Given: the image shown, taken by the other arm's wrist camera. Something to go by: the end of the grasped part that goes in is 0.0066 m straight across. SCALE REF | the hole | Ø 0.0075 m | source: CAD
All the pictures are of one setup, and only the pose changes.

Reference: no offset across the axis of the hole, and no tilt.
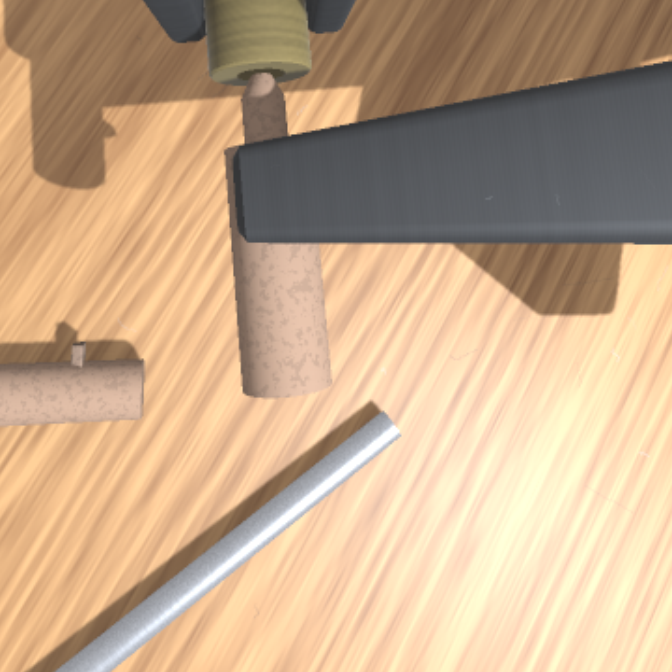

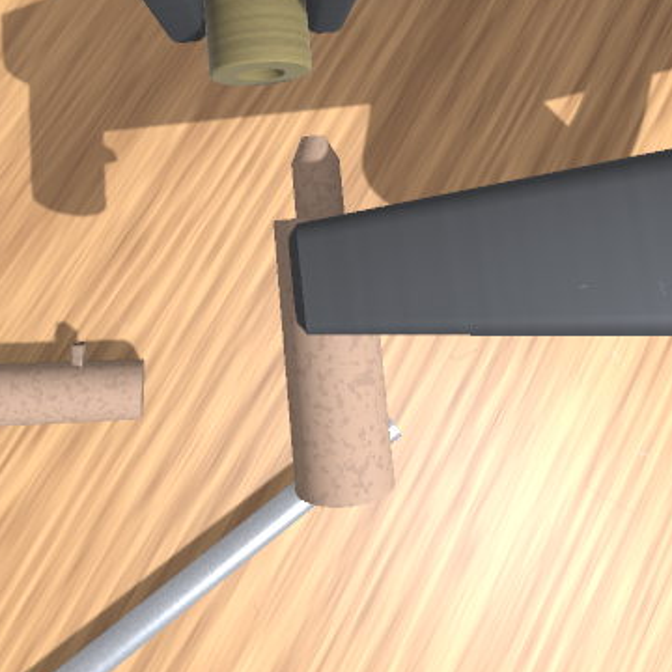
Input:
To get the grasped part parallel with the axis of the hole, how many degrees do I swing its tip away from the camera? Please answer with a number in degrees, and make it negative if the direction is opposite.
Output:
0

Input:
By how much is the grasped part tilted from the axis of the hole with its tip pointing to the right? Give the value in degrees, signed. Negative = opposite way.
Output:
0

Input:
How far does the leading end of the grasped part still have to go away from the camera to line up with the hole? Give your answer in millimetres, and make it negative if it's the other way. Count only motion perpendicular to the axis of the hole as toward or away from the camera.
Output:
8.4

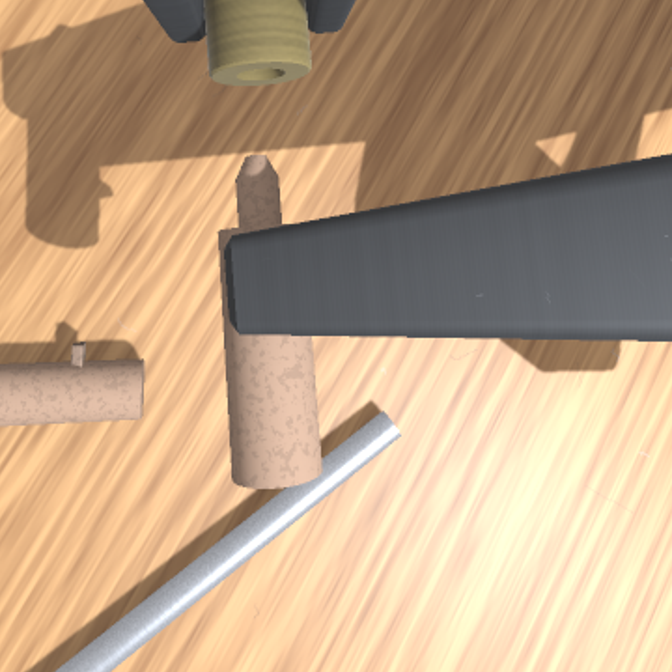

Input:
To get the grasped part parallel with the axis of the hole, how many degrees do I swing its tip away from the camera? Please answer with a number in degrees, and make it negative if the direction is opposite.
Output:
-3

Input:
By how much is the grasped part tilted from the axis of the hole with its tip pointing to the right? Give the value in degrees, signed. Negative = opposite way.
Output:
1

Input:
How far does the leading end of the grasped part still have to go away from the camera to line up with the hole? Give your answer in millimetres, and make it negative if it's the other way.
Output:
-2.9

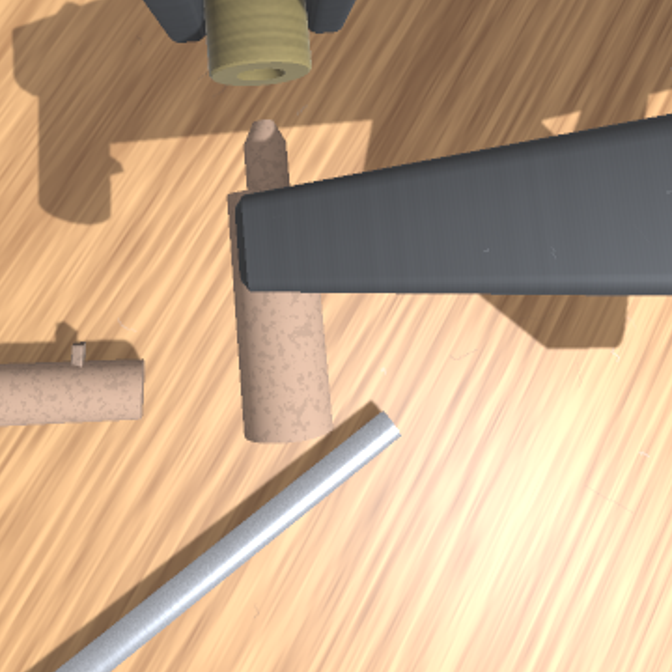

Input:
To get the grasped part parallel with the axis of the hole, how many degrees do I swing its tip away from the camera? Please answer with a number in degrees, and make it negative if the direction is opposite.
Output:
-2

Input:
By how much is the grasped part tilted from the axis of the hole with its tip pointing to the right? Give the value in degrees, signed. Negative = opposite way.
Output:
0

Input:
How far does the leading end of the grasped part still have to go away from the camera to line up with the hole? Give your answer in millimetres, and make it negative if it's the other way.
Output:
-3.4

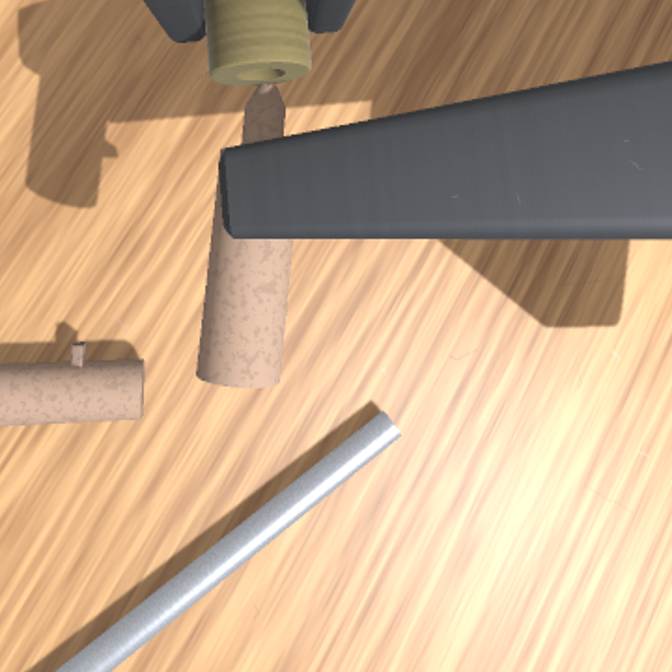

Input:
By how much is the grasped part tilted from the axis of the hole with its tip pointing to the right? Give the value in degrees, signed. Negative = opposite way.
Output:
11

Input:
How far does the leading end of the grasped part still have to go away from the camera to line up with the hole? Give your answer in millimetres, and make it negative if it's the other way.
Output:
-6.8

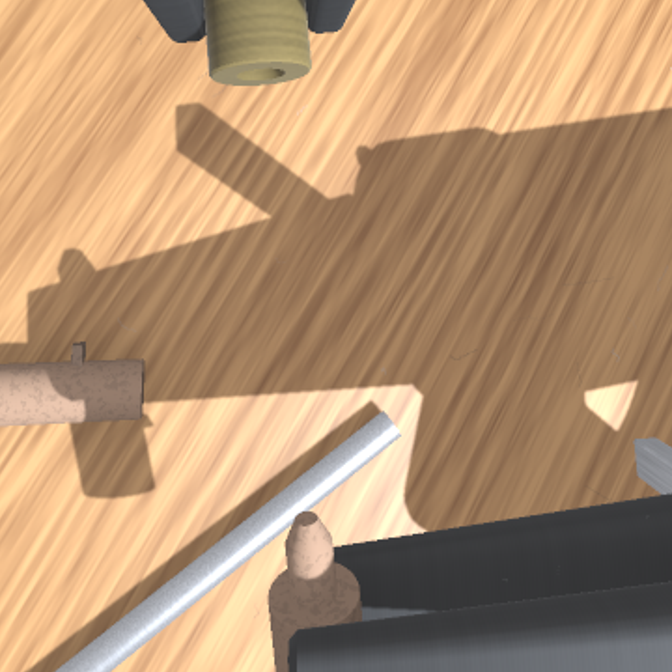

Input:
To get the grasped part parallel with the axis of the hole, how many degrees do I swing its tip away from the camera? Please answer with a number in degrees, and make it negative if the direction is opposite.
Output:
12

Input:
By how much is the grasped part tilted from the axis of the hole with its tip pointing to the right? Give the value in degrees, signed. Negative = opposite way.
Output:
-1

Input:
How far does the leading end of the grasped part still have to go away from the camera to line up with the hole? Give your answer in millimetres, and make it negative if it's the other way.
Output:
1.4

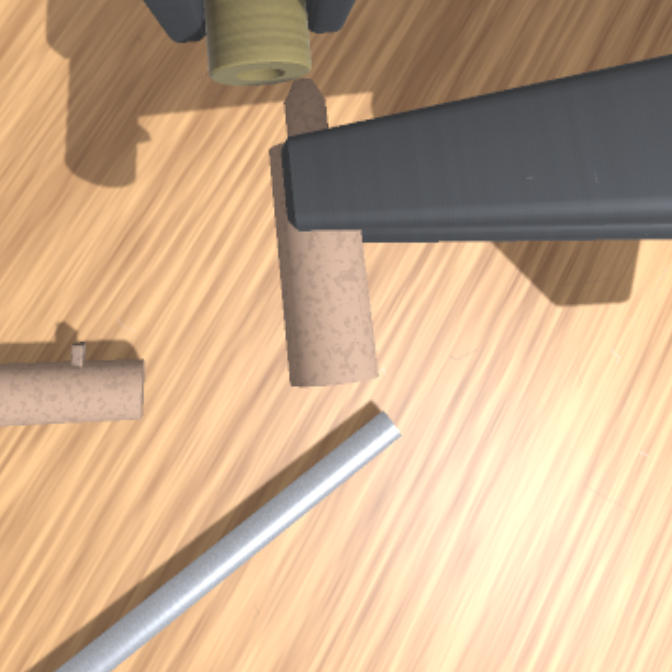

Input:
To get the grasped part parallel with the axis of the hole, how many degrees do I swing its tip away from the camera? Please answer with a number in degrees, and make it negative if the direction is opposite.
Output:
-7

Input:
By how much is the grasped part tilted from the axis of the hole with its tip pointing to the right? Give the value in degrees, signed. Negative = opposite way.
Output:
-1

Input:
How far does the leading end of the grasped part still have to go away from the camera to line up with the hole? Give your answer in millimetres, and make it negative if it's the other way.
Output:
-5.8

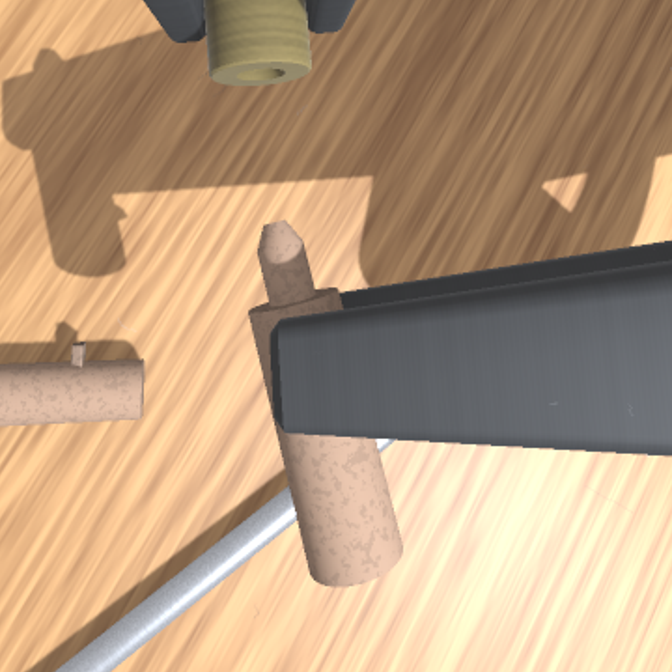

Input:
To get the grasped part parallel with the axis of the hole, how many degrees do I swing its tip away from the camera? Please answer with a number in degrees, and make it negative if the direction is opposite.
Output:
1

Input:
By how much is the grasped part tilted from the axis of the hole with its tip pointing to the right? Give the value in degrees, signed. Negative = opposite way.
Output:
-9

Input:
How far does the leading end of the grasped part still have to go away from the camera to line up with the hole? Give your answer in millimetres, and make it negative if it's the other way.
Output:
5.1
